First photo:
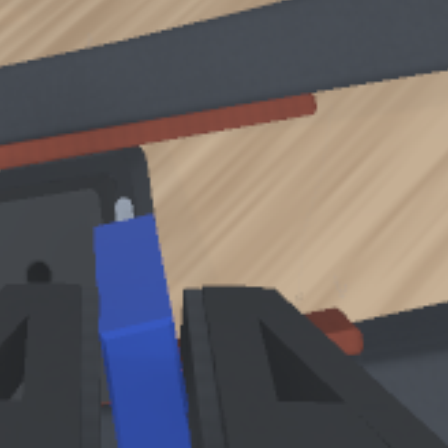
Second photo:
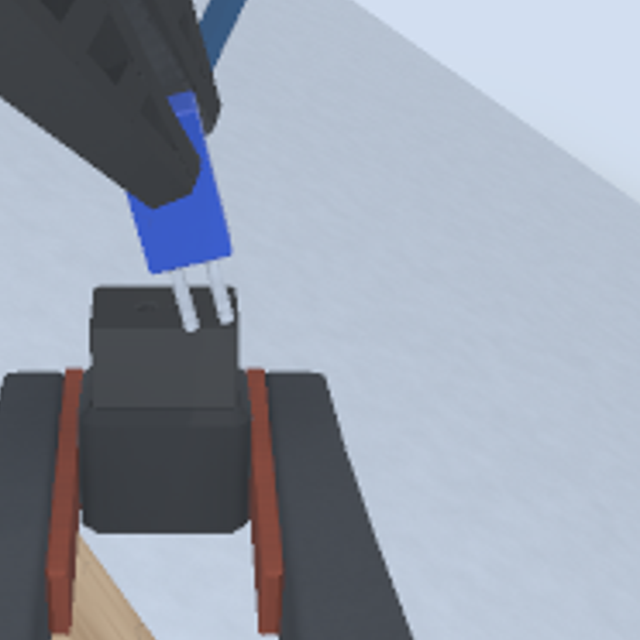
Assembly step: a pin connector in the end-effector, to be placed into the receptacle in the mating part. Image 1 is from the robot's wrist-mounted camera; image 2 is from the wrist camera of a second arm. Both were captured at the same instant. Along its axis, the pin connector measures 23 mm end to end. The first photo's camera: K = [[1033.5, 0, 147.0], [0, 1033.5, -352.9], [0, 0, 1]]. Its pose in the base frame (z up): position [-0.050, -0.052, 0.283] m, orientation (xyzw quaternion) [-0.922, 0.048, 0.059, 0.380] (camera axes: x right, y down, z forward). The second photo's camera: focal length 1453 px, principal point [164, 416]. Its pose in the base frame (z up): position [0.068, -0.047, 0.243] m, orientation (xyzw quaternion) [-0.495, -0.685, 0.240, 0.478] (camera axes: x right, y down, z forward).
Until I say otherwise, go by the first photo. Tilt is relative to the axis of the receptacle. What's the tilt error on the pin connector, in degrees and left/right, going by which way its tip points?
10° left

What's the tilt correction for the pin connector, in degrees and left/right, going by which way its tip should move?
10° right

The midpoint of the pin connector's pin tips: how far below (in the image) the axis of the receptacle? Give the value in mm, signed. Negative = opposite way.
-6

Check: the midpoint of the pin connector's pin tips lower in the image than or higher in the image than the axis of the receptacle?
Higher

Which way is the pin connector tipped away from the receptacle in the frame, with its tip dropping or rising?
rising

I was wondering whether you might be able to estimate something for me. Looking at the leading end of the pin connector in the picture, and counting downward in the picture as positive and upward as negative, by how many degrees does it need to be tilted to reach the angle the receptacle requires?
+13°

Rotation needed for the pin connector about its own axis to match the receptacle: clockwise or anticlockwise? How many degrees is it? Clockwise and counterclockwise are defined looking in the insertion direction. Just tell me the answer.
Clockwise, 1°

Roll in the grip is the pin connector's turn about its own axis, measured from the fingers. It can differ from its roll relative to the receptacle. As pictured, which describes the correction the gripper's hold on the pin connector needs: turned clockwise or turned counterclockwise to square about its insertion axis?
It needs to be turned clockwise.

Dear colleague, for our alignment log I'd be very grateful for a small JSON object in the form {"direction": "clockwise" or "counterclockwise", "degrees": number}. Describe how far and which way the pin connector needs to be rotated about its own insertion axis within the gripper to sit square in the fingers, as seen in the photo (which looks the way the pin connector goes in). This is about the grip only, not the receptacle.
{"direction": "clockwise", "degrees": 13}
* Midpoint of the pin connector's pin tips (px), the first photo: [127, 228]
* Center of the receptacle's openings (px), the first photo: [40, 300]
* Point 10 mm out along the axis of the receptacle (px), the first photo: [12, 336]
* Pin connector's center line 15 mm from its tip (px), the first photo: [139, 325]
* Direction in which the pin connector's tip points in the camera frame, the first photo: [-0.07, 0.12, 0.99]
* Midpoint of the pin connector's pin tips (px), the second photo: [209, 323]
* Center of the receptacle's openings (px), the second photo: [164, 306]
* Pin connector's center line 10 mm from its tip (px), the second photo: [185, 236]
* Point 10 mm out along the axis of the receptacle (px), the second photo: [164, 214]
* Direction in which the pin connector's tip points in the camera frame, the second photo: [0.24, 0.79, 0.56]
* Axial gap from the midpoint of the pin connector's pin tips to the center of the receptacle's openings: 2 mm
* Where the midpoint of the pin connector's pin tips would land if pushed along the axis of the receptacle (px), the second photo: [209, 337]
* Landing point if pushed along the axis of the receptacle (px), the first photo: [129, 225]
